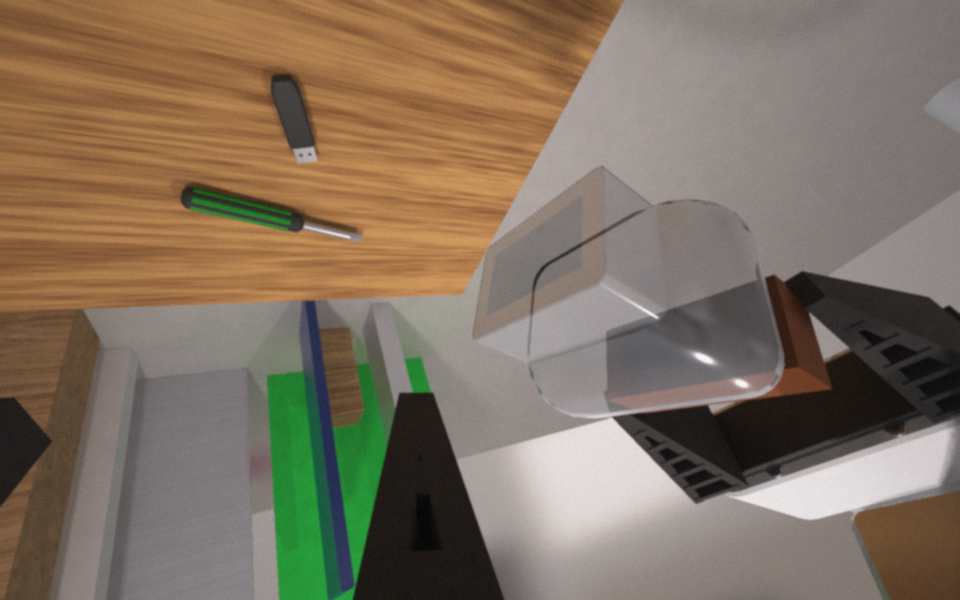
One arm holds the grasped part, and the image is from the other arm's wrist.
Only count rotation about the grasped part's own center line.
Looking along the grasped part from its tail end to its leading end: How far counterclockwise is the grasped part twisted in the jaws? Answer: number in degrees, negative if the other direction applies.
19
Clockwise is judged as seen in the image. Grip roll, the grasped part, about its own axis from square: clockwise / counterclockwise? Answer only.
clockwise
